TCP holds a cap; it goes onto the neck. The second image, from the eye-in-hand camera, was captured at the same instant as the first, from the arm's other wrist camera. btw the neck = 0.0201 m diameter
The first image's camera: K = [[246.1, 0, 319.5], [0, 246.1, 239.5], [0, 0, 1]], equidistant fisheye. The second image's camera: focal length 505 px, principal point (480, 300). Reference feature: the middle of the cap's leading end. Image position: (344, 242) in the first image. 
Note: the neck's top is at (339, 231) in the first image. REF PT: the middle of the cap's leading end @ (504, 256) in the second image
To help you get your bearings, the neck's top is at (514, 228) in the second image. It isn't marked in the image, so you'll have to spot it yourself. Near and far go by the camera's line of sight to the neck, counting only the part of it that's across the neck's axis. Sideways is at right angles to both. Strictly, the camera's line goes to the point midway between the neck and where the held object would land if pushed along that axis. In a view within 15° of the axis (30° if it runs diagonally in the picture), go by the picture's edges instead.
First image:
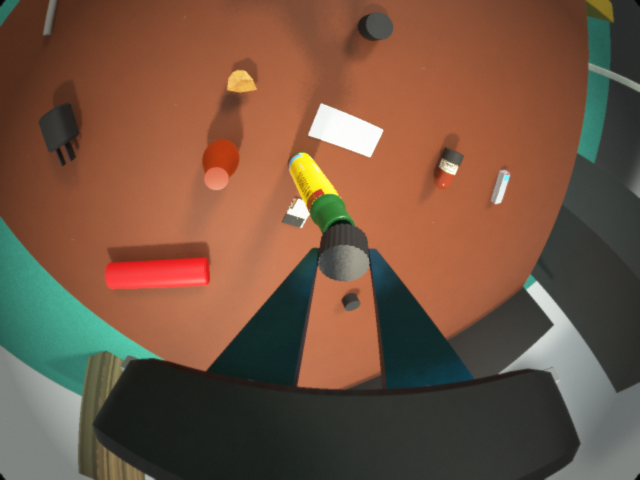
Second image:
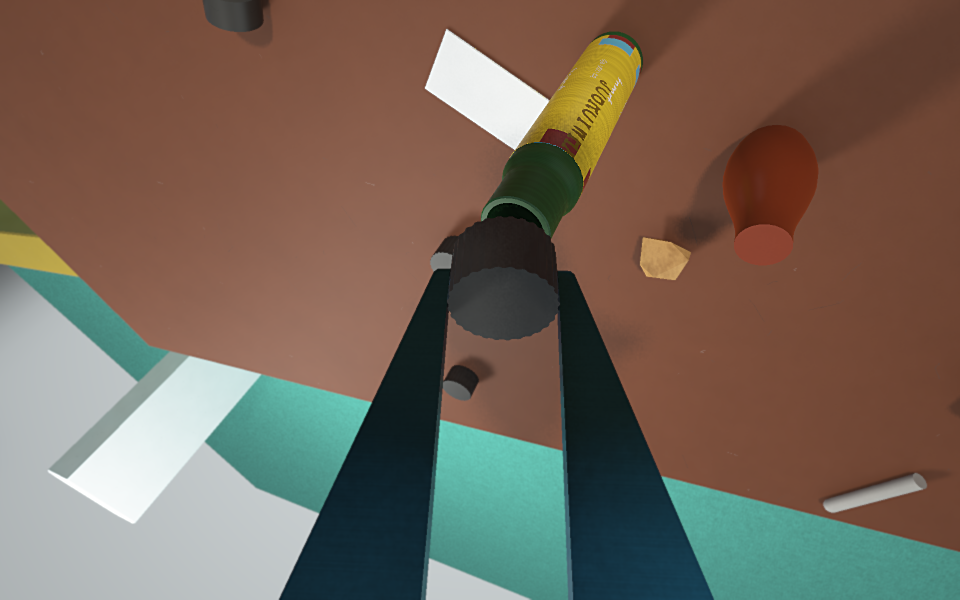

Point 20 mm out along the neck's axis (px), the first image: (352, 253)
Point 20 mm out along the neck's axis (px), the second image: (485, 277)
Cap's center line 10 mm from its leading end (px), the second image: (503, 285)
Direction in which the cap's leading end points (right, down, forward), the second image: [0.05, -0.75, 0.66]
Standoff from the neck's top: 11.1 mm
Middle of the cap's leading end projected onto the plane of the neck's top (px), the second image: (519, 230)
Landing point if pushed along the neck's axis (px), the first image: (337, 231)

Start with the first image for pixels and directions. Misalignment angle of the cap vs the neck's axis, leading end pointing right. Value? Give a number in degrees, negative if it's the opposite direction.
+19

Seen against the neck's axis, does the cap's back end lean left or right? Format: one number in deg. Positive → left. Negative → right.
+19

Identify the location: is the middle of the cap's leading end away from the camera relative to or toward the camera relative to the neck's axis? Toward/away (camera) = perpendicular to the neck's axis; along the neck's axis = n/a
Toward
